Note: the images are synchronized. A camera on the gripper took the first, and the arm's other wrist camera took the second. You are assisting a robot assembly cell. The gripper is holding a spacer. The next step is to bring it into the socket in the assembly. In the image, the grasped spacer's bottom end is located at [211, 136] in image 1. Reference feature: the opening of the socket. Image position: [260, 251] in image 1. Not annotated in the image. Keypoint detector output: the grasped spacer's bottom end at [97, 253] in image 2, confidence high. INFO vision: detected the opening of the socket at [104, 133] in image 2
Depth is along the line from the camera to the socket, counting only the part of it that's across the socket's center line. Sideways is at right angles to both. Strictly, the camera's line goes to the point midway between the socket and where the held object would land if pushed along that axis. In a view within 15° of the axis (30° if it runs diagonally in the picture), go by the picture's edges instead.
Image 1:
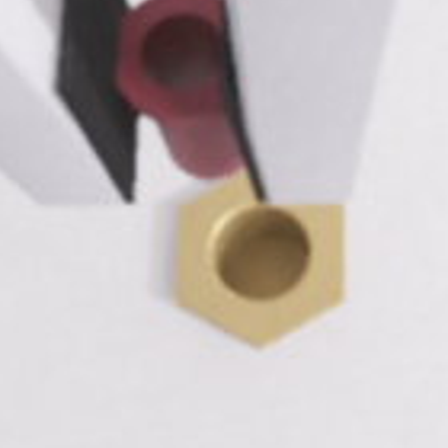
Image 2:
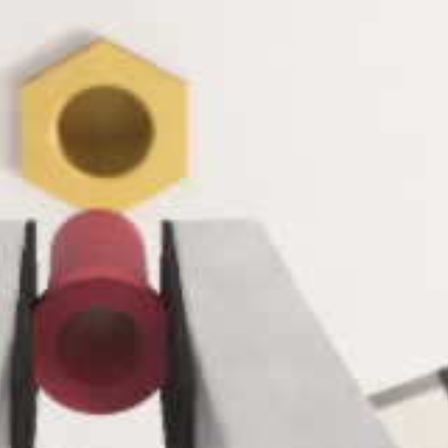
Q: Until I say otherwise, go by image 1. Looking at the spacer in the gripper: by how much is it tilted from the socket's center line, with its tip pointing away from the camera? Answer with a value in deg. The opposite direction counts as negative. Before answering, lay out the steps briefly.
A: Tip at [211, 136]
10 mm back along its center line: [197, 94]
If it were straight, that would be at [197, 94]
The difference has a component of 0.0 px further from the camera
At about 10.52 px/mm, that's 0.0 / 10.52 = 0.0 mm
Its back end leans asin(0.0 / 10) = 0° that way
Answer: 0
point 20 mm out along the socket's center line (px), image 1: [242, 194]
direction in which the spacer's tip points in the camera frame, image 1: [-0.01, 0.37, 0.93]
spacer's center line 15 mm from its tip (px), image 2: [99, 324]
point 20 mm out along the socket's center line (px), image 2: [106, 191]
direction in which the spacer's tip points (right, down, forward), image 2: [0.01, -0.25, 0.97]
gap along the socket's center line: 36.8 mm
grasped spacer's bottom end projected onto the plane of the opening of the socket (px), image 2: [95, 133]
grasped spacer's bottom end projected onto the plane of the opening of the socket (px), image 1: [251, 251]
